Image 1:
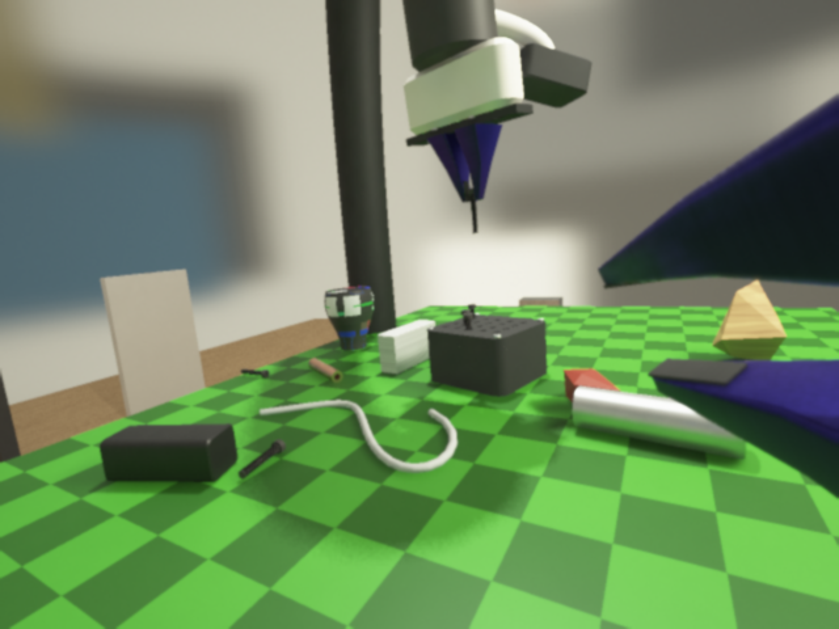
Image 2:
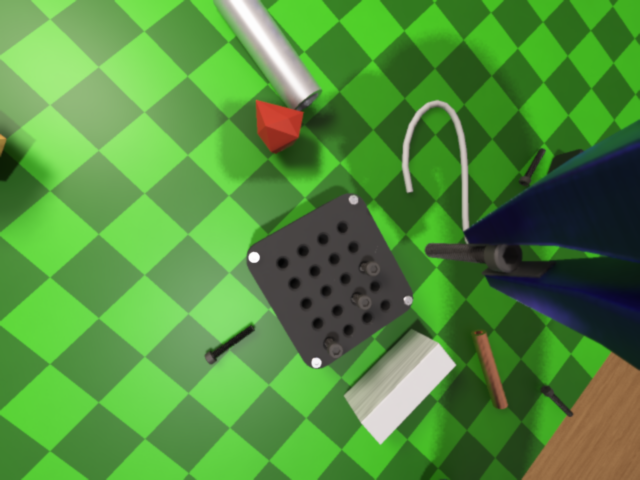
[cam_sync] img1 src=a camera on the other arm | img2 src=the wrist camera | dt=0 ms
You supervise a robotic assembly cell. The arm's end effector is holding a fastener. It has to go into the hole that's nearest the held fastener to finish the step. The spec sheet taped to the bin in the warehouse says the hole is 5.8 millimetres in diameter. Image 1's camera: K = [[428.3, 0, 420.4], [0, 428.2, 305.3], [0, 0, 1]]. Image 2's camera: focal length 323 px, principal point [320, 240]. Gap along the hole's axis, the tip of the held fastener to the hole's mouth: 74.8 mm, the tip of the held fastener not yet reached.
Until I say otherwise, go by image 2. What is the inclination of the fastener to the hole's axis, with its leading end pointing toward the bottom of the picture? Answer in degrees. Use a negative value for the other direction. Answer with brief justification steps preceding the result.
Leading end at [430, 250]
30 mm back along its center line: [500, 255]
If it were straight, that would be at [500, 252]
The difference has a component of 2.3 px toward the bottom of the picture
At about 4.19 px/mm, that's 2.3 / 4.19 = 0.5 mm
Its tail end leans asin(0.5 / 30) = 1° that way, so its leading end points toward the top of the picture
So: -1
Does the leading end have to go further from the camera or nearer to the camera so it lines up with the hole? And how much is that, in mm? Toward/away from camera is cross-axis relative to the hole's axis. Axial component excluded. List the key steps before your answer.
Image 2: leading end at [430, 250], hole at [354, 247]
Image 1: leading end at [475, 233], hole at [481, 330]
Let g be the gap along the axis, d the offset away from image 2's camera, and s the offset downward in image 2
s ≈ -0.4 mm
In image 2 it looks 25.0 mm out along the axis: 0.33 g + 0.95 d = 25.0
In image 1 it looks 72.8 mm out along the axis: 0.98 g - 0.08 d + 0.21 s = 72.8
Solving: g = 74.4 mm, d = 0.5 mm
So: 0.5 mm nearer
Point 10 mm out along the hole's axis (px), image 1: [480, 318]
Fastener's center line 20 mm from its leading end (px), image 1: [473, 206]
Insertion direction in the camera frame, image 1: [0.08, 0.98, 0.15]
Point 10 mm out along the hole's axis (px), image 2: [360, 248]
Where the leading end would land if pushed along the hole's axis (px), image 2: [355, 247]
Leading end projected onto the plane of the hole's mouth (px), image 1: [480, 330]
